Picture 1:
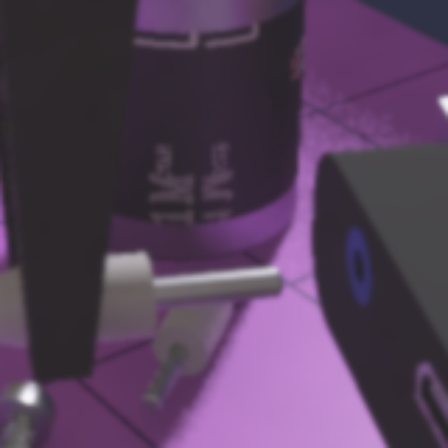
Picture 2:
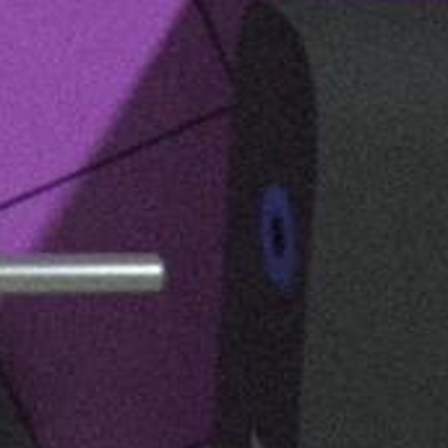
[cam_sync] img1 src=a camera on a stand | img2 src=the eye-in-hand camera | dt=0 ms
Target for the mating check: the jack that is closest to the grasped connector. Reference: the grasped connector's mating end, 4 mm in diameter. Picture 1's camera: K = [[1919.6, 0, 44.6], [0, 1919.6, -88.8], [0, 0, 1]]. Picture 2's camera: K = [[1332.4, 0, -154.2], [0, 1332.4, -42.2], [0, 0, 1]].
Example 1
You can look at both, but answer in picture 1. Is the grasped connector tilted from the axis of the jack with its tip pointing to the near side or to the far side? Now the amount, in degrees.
0°
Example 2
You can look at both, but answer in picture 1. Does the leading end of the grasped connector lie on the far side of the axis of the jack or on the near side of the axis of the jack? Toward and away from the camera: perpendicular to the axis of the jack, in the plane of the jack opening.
near side
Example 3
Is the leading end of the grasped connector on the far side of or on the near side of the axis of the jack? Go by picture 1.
near side
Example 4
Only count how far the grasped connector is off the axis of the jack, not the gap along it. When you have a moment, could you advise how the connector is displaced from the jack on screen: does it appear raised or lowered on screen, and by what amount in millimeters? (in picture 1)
Lowered, 1.1 mm
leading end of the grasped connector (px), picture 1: [280, 282]
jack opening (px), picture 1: [359, 266]
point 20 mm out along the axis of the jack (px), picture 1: [215, 280]
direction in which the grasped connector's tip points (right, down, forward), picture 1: [0.99, -0.07, 0.13]
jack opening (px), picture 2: [278, 235]
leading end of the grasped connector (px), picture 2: [162, 273]
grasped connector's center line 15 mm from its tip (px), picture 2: [15, 274]
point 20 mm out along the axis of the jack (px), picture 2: [82, 237]
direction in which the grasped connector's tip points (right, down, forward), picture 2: [1.00, -0.01, -0.01]
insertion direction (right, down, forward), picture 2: [1.00, -0.01, -0.01]
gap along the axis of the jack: 11.9 mm
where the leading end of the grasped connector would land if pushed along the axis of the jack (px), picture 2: [279, 272]
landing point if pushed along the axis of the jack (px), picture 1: [367, 273]
